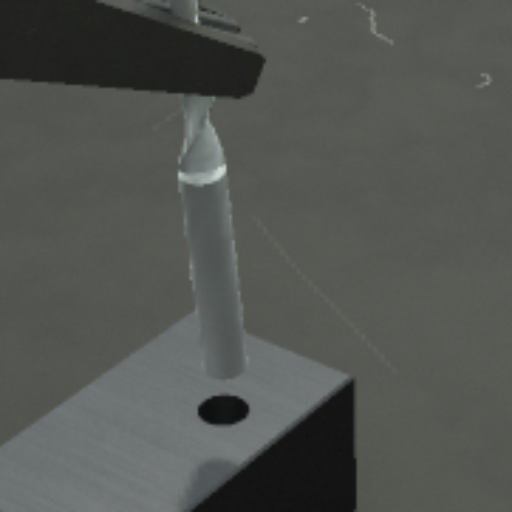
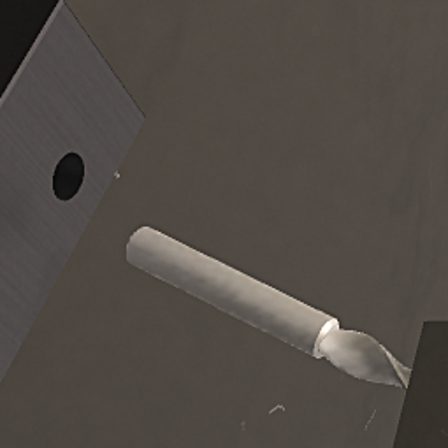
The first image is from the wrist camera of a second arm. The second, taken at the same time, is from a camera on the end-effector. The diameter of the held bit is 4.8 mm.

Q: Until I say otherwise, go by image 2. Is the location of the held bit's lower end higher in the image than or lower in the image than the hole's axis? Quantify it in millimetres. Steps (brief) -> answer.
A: Leading end at [136, 243], hole at [68, 176]
Gap along the axis ≈ 9.9 mm
Pushed straight in, it lands at [67, 223]
Its miss has a component of 45.7 px down in the image
Scale that way ≈ 8.42 px/mm
Offset = 45.7 / 8.42 = 5.4 mm
Answer: lower, 5.4 mm
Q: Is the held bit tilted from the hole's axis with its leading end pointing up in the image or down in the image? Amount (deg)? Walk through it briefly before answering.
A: Leading end at [136, 243]
30 mm back along its center line: [350, 350]
If it were straight, that would be at [364, 310]
The difference has a component of 42.8 px down in the image
At about 9.12 px/mm, that's 42.8 / 9.12 = 4.7 mm
Its tail end leans asin(4.7 / 30) = 9° that way, so its leading end points up in the image
Answer: up, 9°
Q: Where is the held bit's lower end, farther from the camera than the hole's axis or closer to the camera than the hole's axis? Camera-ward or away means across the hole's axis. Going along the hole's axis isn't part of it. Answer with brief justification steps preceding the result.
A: Image 2: leading end at [136, 243], hole at [68, 176]
Image 1: leading end at [225, 367], hole at [223, 410]
Let g be the gap along the axis, d the offset away from image 2's camera, and s the offset downward in image 2
s ≈ 5.4 mm
In image 2 it looks 9.4 mm out along the axis: 0.81 g + 0.58 d - 0.01 s = 9.4
In image 1 it looks 0.5 mm across the axis (right is positive): 0.94 d - 0.34 s = 0.5
Solving: g = 9.9 mm, d = 2.5 mm
Answer: farther
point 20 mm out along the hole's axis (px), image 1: [215, 258]
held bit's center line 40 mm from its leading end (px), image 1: [188, 60]
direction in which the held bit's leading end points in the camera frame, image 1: [0.09, 0.81, 0.58]
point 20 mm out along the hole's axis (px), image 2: [213, 216]
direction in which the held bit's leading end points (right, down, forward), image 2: [-0.86, -0.40, 0.32]
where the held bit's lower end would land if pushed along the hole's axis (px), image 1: [229, 442]
